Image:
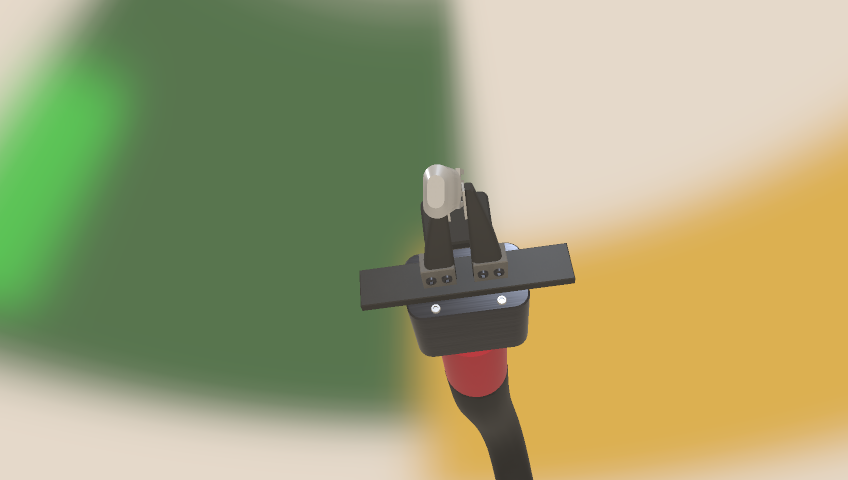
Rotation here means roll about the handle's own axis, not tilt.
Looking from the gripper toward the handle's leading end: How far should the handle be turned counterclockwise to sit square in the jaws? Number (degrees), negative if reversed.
-8
